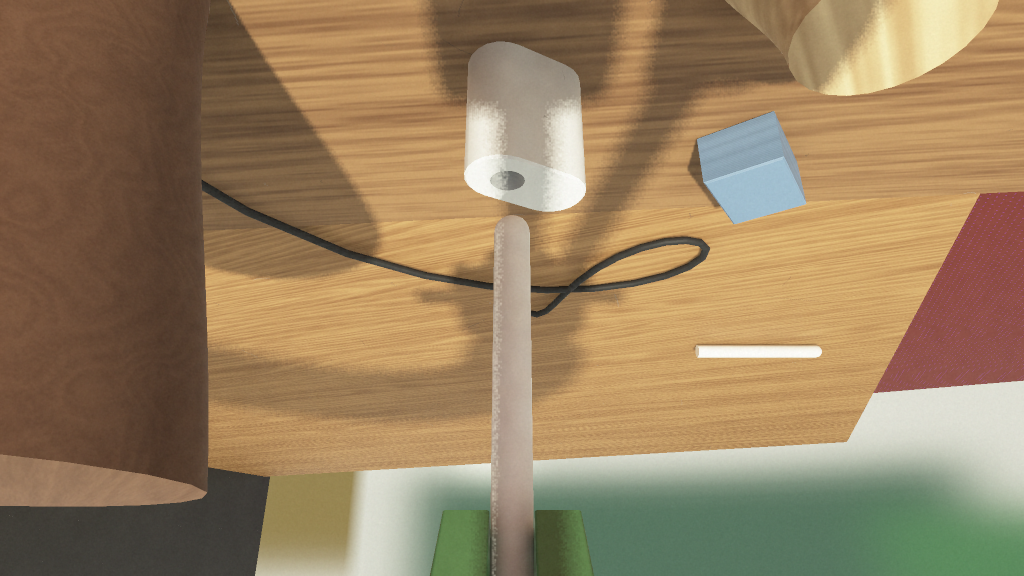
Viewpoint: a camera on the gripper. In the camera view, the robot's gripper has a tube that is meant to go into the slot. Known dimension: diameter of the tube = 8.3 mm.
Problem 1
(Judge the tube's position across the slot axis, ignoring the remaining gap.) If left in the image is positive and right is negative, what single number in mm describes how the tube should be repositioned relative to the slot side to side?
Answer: +1 mm

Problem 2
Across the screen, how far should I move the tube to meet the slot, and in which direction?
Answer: 1 mm to the left

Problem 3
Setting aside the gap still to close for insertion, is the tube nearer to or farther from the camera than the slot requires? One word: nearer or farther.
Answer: nearer
